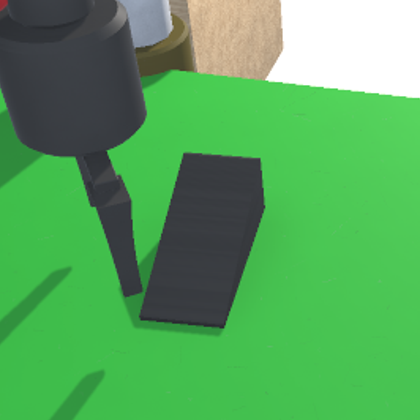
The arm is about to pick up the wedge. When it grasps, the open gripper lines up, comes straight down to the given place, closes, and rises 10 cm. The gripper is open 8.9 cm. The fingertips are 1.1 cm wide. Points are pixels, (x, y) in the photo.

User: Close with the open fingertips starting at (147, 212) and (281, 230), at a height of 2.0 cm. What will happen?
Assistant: It's held firmly, and lifts cleanly.
